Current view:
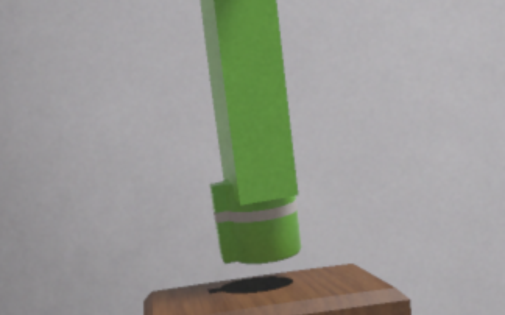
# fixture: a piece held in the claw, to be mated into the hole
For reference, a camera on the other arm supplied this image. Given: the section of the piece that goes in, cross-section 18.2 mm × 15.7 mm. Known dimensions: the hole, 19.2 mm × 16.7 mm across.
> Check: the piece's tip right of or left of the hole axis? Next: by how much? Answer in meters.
Right, 0.0031 m

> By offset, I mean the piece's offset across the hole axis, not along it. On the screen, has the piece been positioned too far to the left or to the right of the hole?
It has been positioned too far to the right.
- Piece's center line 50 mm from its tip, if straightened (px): (247, 32)
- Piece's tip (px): (267, 253)
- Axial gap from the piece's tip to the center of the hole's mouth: 0.0061 m

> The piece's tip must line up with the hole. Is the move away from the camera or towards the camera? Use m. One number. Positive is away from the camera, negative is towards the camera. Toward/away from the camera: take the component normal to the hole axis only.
-0.0032

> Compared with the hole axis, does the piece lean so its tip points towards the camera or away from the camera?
Away
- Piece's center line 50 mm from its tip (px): (239, 31)
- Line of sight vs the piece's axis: 74°
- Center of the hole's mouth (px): (256, 284)

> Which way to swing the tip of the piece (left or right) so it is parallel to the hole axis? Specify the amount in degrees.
Left, 2°

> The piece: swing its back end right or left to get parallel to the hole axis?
Right
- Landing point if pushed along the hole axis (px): (270, 280)
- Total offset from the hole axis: 0.0045 m
